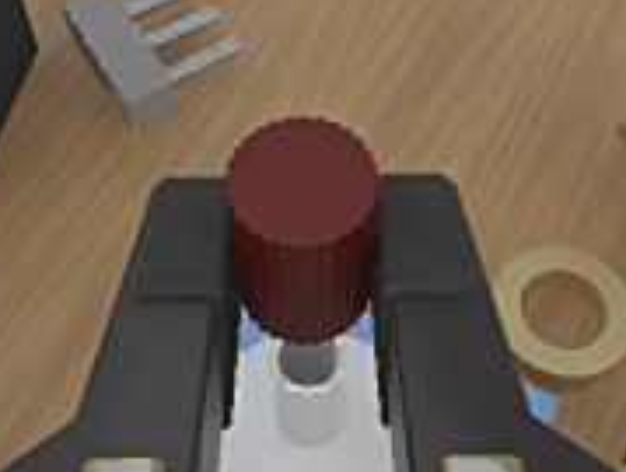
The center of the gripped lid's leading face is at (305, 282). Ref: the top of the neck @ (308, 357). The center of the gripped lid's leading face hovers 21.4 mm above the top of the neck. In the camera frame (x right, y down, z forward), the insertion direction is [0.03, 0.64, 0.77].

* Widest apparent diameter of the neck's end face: 76 px
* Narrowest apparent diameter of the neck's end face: 72 px
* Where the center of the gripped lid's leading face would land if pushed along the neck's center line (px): (308, 357)
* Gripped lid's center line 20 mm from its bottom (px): (302, 194)
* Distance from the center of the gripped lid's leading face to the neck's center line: 0.0 mm
